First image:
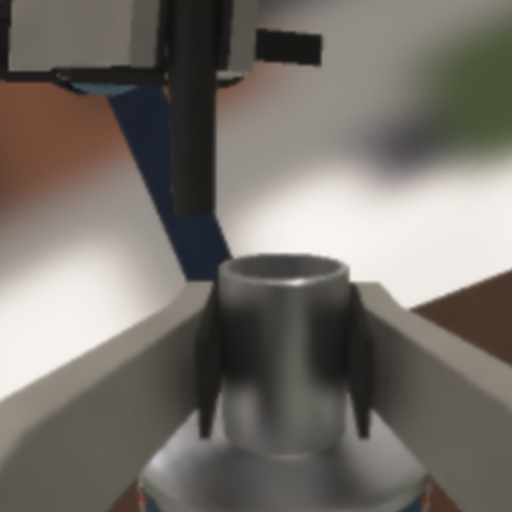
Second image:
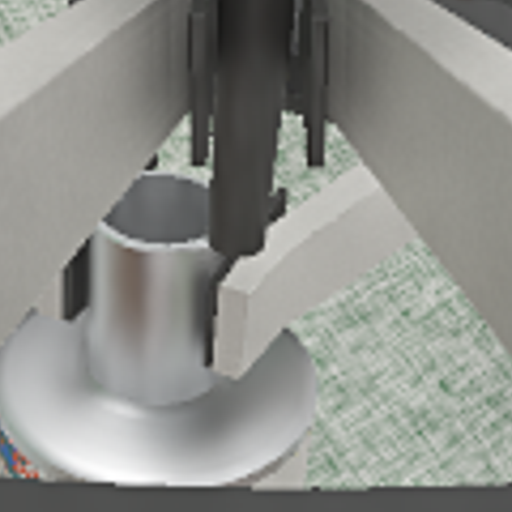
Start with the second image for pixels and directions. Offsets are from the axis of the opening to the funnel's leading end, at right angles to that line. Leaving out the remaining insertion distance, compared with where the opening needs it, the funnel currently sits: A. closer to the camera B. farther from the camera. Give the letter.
A
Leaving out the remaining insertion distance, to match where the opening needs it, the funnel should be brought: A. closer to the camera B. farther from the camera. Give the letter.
B
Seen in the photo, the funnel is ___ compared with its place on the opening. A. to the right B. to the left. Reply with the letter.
A
